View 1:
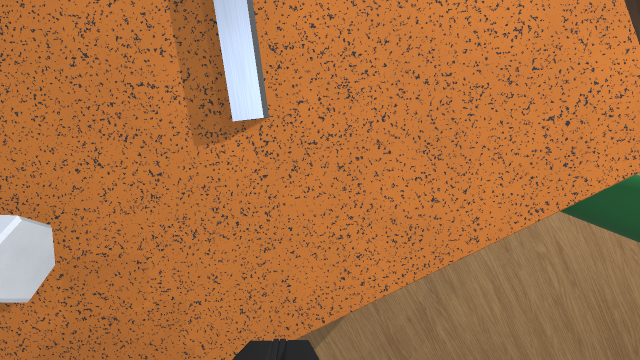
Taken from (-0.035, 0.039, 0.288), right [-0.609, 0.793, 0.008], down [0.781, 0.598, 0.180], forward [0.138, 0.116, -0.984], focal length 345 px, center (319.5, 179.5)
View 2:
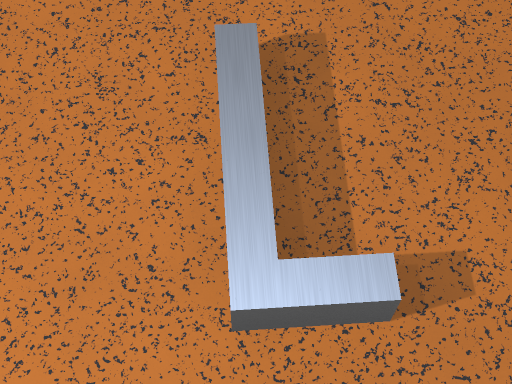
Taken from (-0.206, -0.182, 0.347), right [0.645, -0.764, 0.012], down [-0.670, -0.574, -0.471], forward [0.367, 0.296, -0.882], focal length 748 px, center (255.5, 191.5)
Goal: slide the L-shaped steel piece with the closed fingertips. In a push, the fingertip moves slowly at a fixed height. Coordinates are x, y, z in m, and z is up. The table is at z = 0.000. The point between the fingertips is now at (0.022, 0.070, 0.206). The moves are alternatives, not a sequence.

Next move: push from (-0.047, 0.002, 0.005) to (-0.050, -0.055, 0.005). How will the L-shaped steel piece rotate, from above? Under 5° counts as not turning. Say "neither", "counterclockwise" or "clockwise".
clockwise

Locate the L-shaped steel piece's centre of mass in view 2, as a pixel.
(265, 195)

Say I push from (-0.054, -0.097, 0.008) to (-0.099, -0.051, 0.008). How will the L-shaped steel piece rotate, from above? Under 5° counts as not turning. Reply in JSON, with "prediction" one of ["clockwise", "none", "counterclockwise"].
{"prediction": "clockwise"}

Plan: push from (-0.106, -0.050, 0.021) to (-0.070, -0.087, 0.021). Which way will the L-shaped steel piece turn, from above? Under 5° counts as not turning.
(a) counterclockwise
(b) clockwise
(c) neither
a
